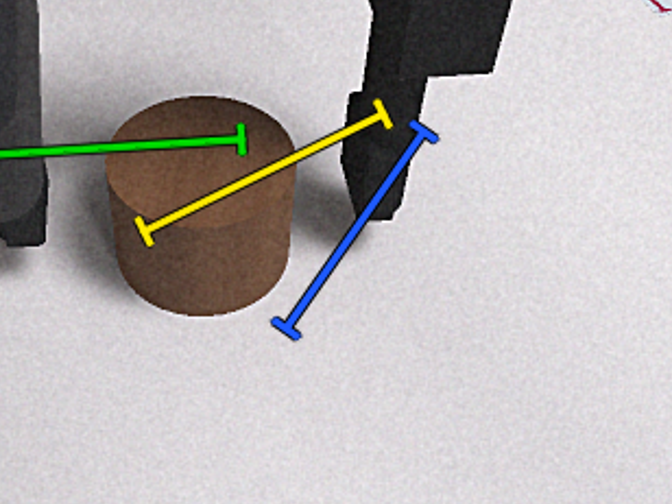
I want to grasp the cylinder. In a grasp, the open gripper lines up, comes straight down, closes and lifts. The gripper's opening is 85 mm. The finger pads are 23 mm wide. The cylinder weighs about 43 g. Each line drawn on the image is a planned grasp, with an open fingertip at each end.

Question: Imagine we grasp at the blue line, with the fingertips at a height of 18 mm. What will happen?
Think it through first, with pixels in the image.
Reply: Open fingertips: (286, 328) and (423, 131)
Way in: clear.
Between the pads: nothing. They close 3 mm to the side of it.
Answer: The fingers miss it, and close on air.
